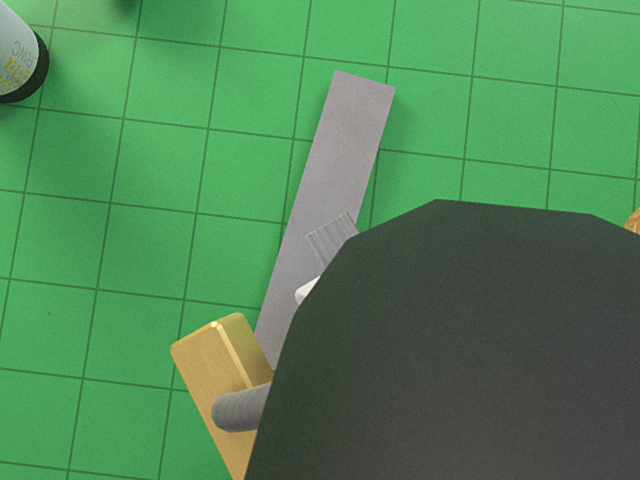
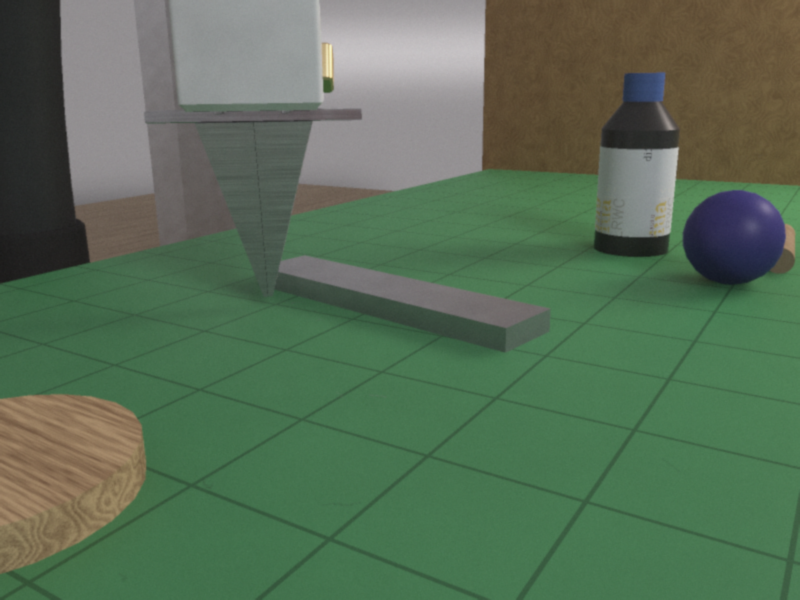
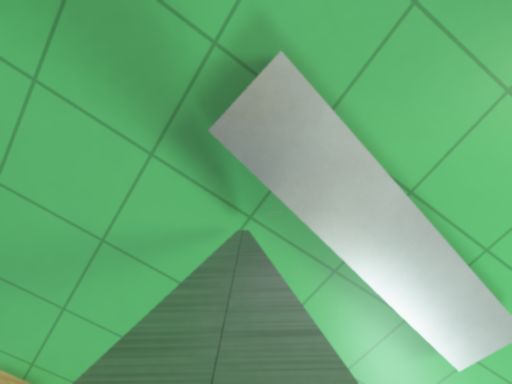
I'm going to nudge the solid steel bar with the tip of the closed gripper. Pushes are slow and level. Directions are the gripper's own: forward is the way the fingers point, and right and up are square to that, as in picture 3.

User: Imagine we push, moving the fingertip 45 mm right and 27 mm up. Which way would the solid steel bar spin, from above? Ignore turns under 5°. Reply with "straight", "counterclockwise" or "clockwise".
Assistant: clockwise

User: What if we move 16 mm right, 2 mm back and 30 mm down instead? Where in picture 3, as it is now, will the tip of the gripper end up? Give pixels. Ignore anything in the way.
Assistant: [277, 284]

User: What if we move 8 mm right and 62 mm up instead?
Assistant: [253, 96]
